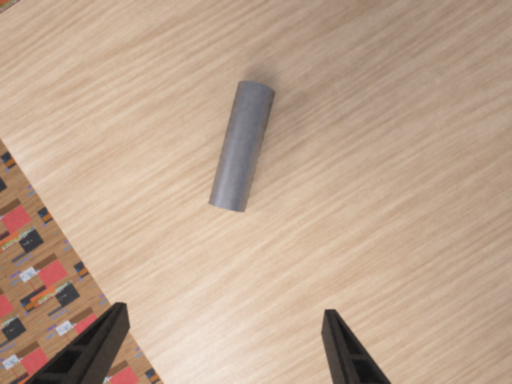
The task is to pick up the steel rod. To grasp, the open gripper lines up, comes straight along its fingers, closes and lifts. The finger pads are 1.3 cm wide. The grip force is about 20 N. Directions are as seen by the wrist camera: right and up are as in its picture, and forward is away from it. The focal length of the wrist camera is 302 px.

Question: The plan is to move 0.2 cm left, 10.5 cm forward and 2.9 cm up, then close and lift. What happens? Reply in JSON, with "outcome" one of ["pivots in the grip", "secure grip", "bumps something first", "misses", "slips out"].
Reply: {"outcome": "misses"}
